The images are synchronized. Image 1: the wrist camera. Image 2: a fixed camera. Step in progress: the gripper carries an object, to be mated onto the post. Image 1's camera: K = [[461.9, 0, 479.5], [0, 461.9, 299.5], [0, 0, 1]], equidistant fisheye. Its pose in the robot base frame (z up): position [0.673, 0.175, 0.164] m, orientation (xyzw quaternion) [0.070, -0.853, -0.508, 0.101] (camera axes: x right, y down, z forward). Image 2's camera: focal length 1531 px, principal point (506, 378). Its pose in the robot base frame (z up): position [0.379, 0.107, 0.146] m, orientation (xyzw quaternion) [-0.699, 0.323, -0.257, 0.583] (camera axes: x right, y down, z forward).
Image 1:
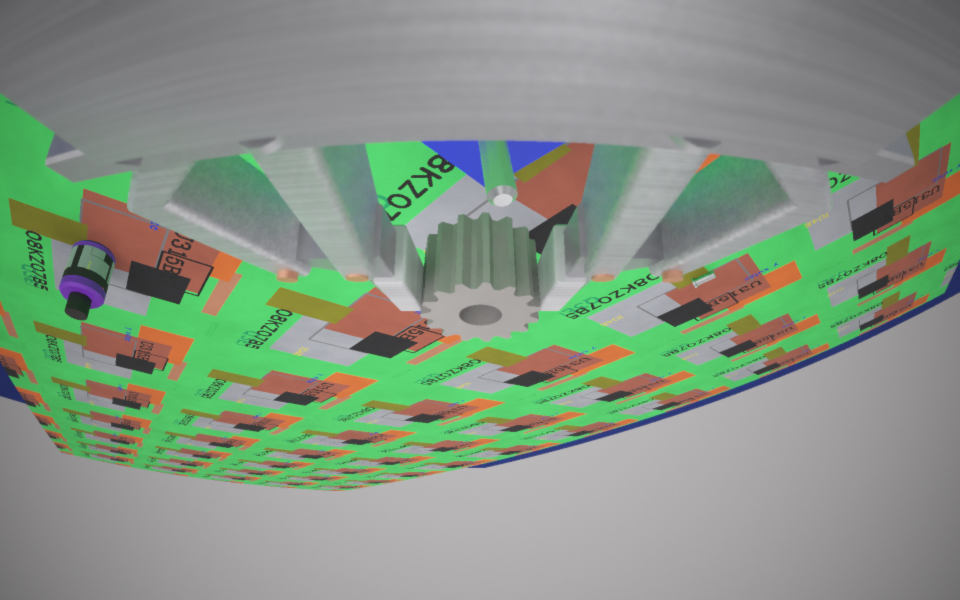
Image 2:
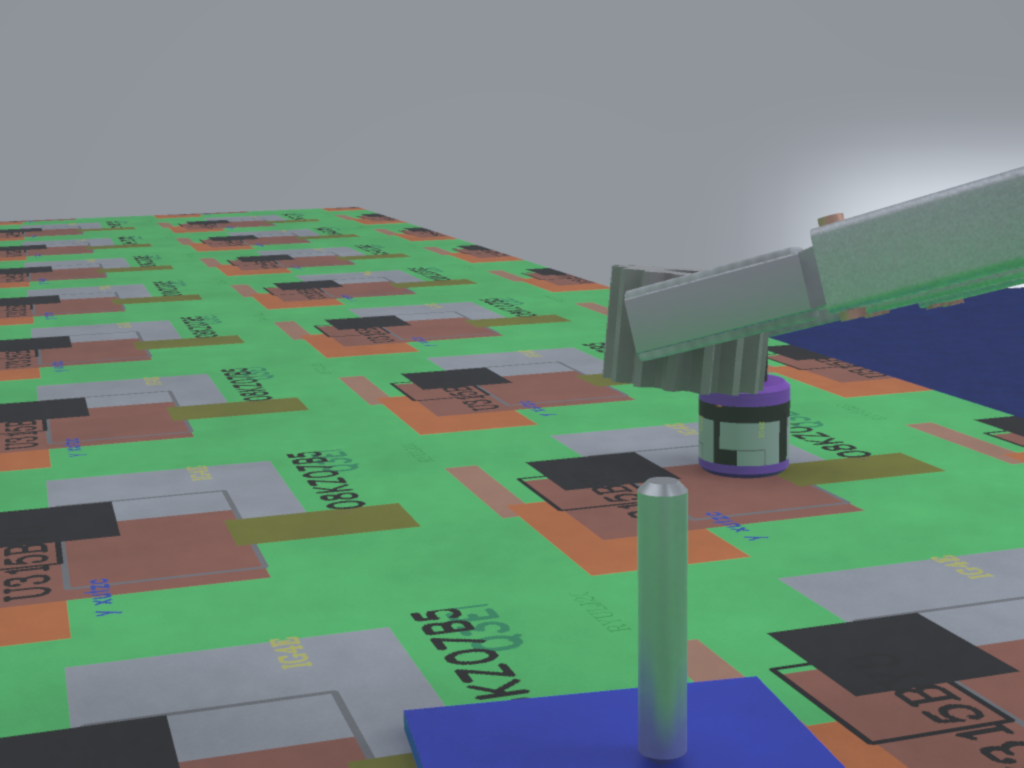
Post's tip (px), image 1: (502, 200)
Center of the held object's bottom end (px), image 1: (480, 248)
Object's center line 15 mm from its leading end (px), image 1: (480, 290)
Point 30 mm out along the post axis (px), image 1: (515, 278)
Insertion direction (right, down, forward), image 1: [-0.10, -0.88, 0.46]
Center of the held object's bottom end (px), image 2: (682, 382)
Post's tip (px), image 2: (662, 480)
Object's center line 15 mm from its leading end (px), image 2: (688, 311)
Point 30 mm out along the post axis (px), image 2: (663, 336)
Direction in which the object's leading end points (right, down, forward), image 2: [-0.08, 0.99, 0.12]
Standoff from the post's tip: 18.9 mm
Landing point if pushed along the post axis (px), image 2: (681, 470)
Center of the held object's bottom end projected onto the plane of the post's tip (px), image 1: (474, 201)
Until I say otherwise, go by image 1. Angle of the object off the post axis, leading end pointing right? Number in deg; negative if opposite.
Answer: 5
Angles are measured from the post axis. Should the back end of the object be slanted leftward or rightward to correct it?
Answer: It should be slanted rightward.
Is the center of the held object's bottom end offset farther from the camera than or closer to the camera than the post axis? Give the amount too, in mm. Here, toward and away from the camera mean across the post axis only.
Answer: 1.5 mm closer
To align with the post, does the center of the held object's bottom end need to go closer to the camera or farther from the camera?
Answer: Farther
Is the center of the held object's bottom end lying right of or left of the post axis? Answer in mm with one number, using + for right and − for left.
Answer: -9.3
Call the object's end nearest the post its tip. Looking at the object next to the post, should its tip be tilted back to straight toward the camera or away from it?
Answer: Its tip should be tilted back toward the camera.
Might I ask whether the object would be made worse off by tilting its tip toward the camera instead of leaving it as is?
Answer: No
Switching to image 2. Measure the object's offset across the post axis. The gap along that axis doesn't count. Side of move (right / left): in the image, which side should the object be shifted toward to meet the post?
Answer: Left
